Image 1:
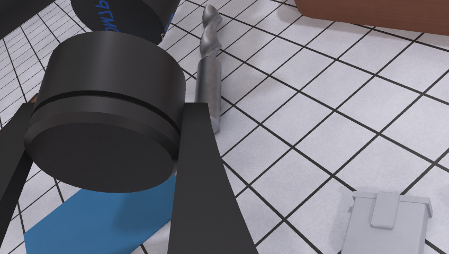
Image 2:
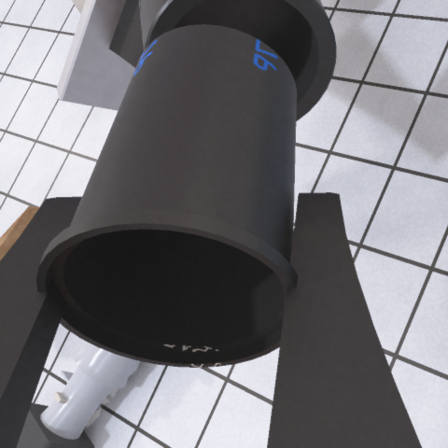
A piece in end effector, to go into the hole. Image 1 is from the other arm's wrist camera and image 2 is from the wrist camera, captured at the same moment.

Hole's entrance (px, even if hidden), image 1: [119, 79]
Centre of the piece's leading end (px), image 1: [118, 19]
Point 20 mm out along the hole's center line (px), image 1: [129, 25]
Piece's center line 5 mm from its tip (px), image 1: [124, 4]
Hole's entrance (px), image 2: [244, 62]
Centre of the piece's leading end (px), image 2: [218, 90]
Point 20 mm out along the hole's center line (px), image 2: [261, 126]
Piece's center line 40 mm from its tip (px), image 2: [174, 300]
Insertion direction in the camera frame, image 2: [-0.28, -0.66, 0.69]
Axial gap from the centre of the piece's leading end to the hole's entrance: 15 mm
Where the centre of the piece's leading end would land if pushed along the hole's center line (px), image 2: [208, 44]
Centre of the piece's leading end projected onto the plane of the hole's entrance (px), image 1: [109, 60]
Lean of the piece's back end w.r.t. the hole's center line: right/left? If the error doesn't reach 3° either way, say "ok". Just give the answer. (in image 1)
Right
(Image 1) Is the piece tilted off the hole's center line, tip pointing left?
Yes
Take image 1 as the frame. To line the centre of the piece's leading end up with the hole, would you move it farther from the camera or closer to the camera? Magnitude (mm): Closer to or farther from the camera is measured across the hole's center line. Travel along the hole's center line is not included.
Farther, 6 mm
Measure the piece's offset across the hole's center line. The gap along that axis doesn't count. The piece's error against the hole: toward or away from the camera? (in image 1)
Toward
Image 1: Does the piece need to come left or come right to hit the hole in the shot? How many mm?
Right, 3 mm
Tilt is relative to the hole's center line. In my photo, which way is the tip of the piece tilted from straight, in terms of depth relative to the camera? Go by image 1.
Away from the camera
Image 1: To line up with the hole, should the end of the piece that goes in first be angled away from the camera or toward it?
toward
